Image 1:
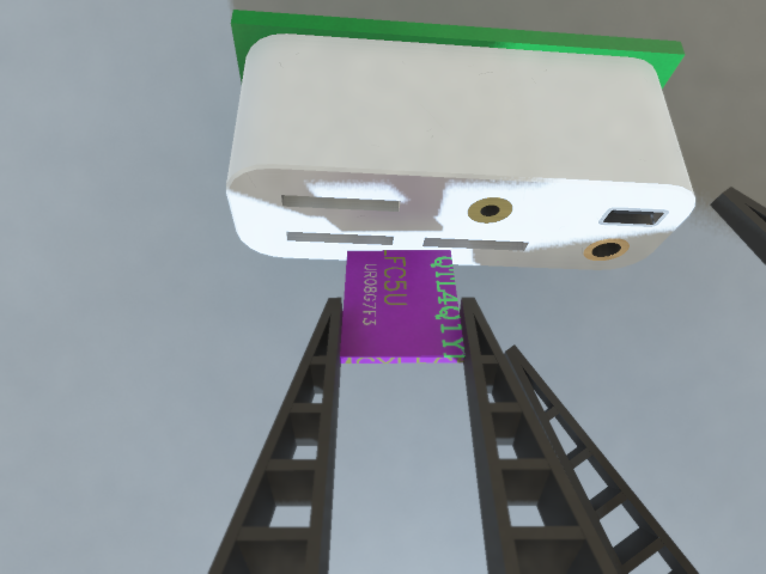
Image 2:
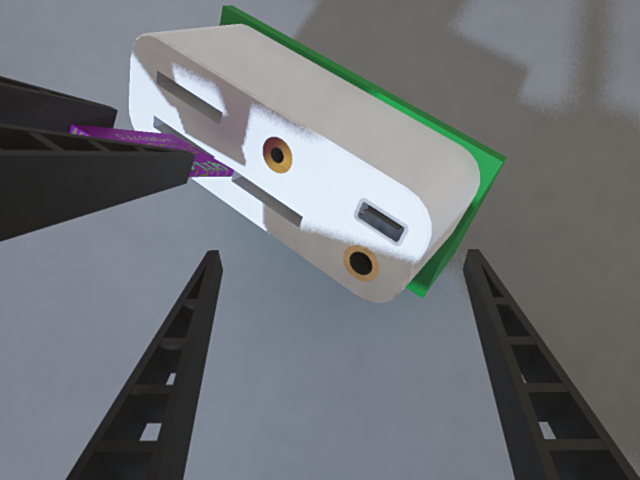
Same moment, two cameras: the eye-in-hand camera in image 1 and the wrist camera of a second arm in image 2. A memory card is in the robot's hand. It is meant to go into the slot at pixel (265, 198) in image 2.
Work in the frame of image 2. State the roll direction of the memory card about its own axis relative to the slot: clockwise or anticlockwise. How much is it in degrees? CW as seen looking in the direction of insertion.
5° anticlockwise

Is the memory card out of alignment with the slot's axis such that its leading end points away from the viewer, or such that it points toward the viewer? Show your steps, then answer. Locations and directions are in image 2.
Leading end at [201, 154]
10 mm back along its center line: [176, 153]
If it were straight, that would be at [174, 165]
The difference has a component of 5.2 px toward the viewer
At about 2.33 px/mm, that's 5.2 / 2.33 = 2.2 mm
Its back end leans asin(2.2 / 10) = 13° that way, so its leading end points away from the viewer
Final answer: Away

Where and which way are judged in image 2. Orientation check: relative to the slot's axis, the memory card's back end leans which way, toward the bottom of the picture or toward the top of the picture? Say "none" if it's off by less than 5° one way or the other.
Up

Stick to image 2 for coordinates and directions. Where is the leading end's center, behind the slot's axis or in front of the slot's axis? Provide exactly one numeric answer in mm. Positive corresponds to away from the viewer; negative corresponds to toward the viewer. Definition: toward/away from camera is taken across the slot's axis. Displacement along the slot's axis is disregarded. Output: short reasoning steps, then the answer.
Image 2: leading end at [201, 154], slot at [265, 198]
Image 1: leading end at [398, 253], slot at [475, 244]
Let g be the gap along the axis, d the offset away from image 2's camera, and s the offset downward in image 2
s ≈ -18.3 mm
In image 2 it looks 9.9 mm out along the axis: 0.71 g + 0.7 d + 0.06 s = 9.9
In image 1 it looks -17.7 mm across the axis (right is positive): -0.84 d + 0.54 s = -17.7
Solving: g = 6.3 mm, d = 9.3 mm
Final answer: 9.3
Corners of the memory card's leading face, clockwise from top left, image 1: [347, 249], [450, 249], [450, 256], [347, 256]
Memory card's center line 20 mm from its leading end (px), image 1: [400, 315]
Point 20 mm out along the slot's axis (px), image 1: [482, 317]
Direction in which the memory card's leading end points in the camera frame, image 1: [0.00, -0.69, 0.72]
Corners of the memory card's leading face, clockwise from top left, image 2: [172, 134], [234, 169], [232, 176], [170, 140]
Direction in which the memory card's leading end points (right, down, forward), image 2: [0.43, -0.13, 0.89]
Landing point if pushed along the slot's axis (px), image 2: [218, 148]
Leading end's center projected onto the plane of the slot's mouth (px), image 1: [398, 229]

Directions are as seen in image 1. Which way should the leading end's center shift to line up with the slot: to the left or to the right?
Right

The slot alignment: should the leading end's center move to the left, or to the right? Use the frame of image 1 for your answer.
Right

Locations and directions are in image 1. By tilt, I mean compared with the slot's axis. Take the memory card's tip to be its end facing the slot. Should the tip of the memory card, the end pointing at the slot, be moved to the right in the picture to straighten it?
Yes

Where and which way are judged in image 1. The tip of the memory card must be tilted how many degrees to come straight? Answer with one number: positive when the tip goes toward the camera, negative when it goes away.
+19°

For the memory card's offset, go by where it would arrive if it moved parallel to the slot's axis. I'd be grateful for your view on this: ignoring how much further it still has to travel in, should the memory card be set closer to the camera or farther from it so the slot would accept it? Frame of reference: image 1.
farther
